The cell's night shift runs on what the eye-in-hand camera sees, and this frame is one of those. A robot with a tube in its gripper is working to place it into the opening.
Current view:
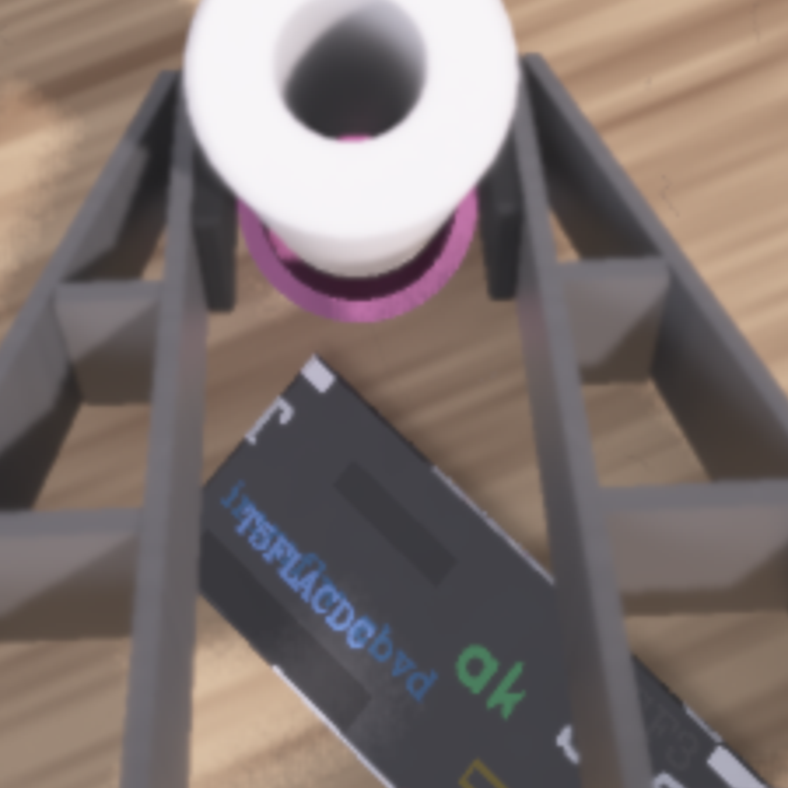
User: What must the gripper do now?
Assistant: It's lined up and straight, so guide it straight in.
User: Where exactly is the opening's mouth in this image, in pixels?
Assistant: (357, 196)
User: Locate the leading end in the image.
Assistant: (355, 180)
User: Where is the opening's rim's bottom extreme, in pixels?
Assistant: (358, 301)
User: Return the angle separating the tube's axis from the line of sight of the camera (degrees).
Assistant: 6 degrees
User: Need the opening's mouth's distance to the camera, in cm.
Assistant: 16.4 cm
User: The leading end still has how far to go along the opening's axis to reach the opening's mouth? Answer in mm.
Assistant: Hard to tell from nearly end-on: probably 7 to 24 mm. A look from the side would help.
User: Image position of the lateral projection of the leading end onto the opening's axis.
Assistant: (356, 188)
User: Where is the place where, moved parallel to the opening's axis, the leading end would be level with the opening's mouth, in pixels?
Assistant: (356, 189)
